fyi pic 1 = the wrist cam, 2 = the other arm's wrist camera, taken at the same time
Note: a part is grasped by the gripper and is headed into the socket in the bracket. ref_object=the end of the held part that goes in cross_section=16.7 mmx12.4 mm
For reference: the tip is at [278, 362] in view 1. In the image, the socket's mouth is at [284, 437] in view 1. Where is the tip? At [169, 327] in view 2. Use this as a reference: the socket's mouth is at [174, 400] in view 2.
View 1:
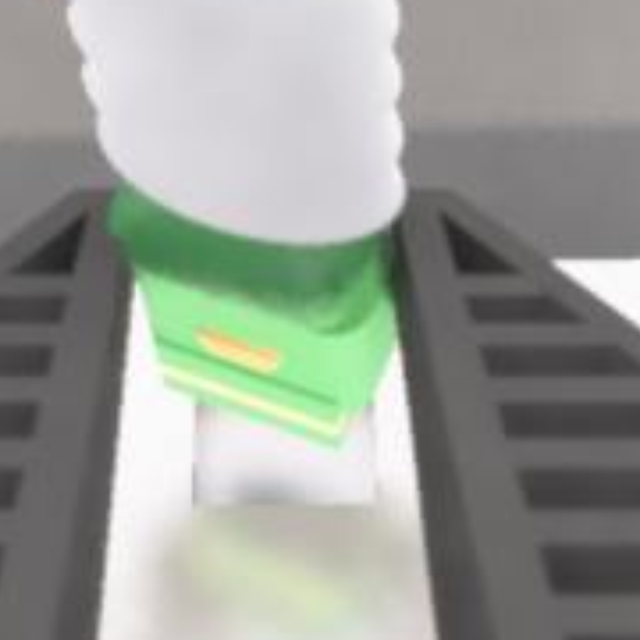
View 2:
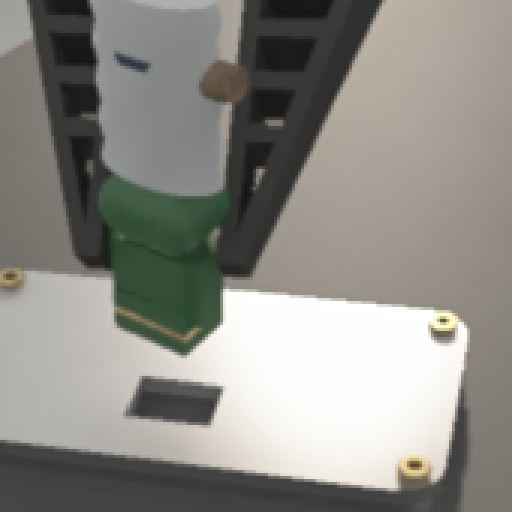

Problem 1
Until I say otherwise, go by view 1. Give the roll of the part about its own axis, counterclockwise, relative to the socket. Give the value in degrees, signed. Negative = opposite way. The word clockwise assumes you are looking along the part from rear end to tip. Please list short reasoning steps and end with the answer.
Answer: Across its tip, its midline runs from [197, 334] to [361, 392]
Matched to the socket, that would run from [189, 365] to [367, 360]
So it's rolled about 23° clockwise
Answer: -23

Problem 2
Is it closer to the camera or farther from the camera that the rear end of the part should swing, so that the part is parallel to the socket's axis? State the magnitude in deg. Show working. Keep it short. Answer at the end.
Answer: If it were straight, the part would be seen about 24° from end-on
It's seen about 26° from end-on
Its rear end leans 26 - 24 = 2° farther from the camera, so its tip points closer to the camera
Answer: Closer, 2°

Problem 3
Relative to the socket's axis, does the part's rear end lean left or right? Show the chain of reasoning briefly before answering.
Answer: Tip at [278, 362]
50 mm back along its center line: [231, 41]
If it were straight, that would be at [252, 68]
The difference has a component of 19.0 px left
At about 14.42 px/mm, that's 19.0 / 14.42 = 1.3 mm
Its rear end leans asin(1.3 / 50) = 1° that way, so its tip points right
Answer: Left

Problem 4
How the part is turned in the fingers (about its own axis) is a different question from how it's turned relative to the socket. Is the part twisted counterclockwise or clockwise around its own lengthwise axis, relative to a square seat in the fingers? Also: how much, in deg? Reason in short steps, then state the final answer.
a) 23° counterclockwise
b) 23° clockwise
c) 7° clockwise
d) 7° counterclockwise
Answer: Across its tip, its midline runs from [197, 334] to [361, 392]
Square in the fingers, that would run from [189, 365] to [367, 359]
So it's rolled about 23° clockwise
Answer: b
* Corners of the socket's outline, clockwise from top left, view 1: [194, 374], [374, 371], [378, 503], [192, 506]
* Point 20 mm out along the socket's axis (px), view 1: [277, 352]
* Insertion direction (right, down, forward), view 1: [0.05, 0.55, 0.83]
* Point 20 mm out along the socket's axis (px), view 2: [169, 318]
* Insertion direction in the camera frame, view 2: [0.04, 0.74, 0.68]
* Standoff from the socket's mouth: 17.9 mm
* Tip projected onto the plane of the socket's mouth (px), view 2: [174, 400]
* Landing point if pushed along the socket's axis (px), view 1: [284, 437]
